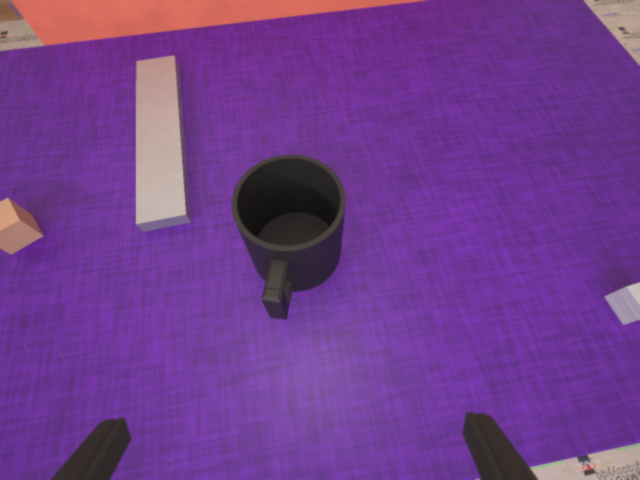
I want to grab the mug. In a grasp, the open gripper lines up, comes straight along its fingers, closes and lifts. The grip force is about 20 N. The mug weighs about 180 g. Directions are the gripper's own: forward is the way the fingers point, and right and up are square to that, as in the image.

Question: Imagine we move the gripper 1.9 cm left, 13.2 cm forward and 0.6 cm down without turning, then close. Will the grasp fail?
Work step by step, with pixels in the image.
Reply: Open fingertips: [198, 258] and [357, 256]
Their height above the table: 5.8 cm
Way in: clear.
The fingers overlap it by 1.4 cm from their tips.
Width at the pads: 1.1 cm
Once gripped, the pads press on it head-on.
Weight: about 180 g
Center of mass: [292, 238]
The pads can hold that.
Answer: No.

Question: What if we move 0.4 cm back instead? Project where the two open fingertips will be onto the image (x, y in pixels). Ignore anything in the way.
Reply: [122, 439] and [468, 433]
